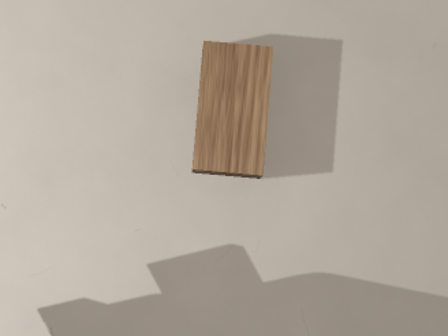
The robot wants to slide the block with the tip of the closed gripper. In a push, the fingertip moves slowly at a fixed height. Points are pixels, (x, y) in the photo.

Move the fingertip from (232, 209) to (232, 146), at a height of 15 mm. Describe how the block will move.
It slides along with almost no turn.
